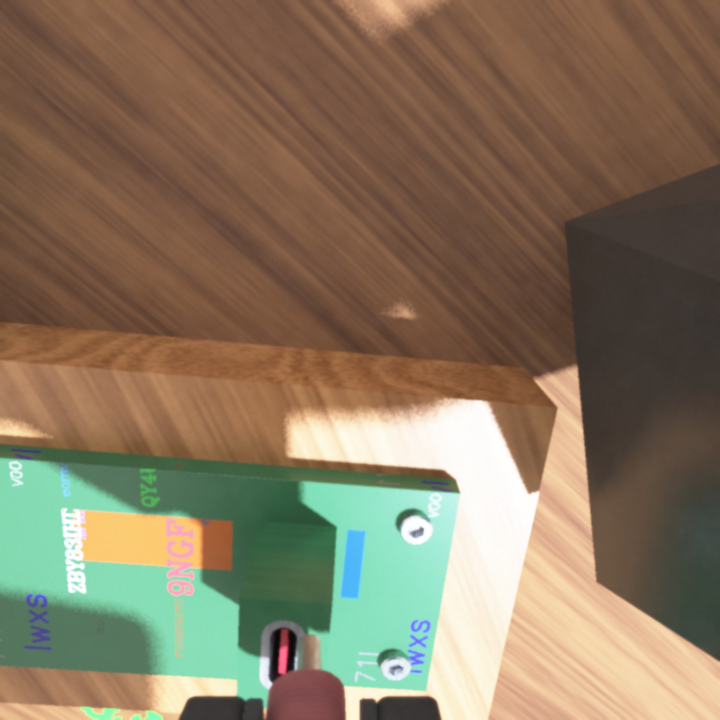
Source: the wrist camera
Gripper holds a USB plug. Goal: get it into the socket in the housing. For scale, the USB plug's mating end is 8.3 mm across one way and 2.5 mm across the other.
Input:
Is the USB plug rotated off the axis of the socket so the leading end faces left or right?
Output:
Left
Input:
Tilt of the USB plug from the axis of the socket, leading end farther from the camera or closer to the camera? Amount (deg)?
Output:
0°
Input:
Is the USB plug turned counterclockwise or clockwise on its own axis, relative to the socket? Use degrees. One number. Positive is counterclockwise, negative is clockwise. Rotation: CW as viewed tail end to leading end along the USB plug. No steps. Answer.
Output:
+6
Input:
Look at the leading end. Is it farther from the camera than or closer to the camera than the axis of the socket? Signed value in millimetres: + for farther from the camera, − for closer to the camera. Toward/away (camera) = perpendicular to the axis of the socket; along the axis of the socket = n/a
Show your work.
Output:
Leading end at [310, 661], socket at [282, 657]
Gap along the axis ≈ 3.1 mm
Pushed straight in, it lands at [312, 638]
Its miss has a component of 21.1 px closer to the camera
Scale that way ≈ 6.76 px/mm
Offset = 21.1 / 6.76 = 3.1 mm
Answer: -3.1
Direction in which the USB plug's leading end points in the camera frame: [-0.07, -0.32, 0.94]
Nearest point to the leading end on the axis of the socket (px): [278, 680]
